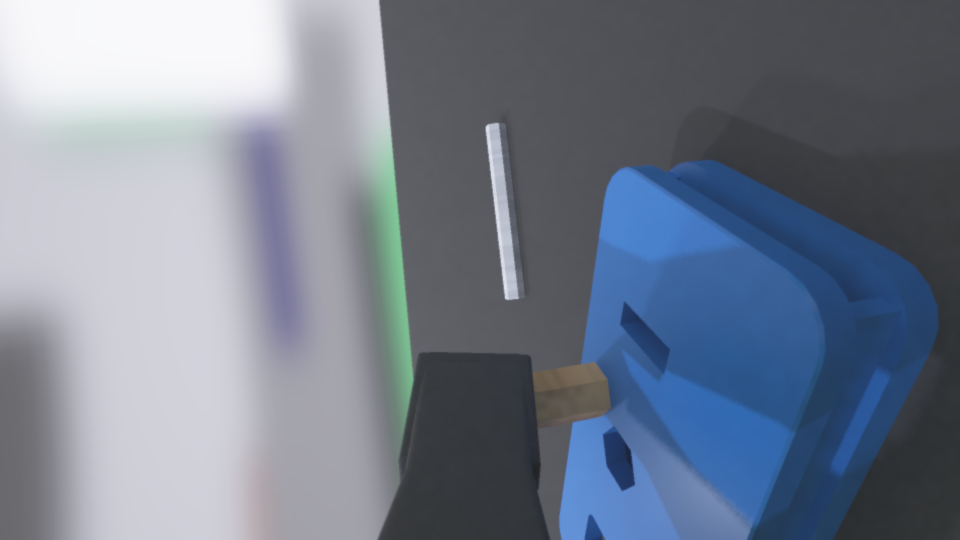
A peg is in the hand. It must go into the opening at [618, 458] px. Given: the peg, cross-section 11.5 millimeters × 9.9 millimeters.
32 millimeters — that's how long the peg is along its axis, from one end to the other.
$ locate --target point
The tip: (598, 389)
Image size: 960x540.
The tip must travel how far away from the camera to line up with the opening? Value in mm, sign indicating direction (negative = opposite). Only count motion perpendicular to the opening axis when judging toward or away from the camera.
-0.3

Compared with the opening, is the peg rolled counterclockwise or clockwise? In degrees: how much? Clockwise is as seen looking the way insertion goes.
0°

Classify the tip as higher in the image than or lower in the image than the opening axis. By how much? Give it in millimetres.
higher, 13.9 mm

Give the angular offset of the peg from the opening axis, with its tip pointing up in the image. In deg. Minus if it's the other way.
-1

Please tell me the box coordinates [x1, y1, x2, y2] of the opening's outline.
[603, 426, 634, 490]

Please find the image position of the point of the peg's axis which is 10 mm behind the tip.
(553, 397)

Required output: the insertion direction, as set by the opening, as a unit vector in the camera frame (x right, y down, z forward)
[0.96, -0.12, 0.26]

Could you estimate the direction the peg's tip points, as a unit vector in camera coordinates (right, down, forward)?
[0.96, -0.12, 0.24]

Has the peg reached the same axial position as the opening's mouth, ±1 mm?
yes

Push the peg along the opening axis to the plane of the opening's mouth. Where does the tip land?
(599, 389)

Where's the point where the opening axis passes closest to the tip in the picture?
(617, 458)

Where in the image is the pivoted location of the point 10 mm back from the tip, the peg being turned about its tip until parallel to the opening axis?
(553, 398)

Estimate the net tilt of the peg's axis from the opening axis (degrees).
1°
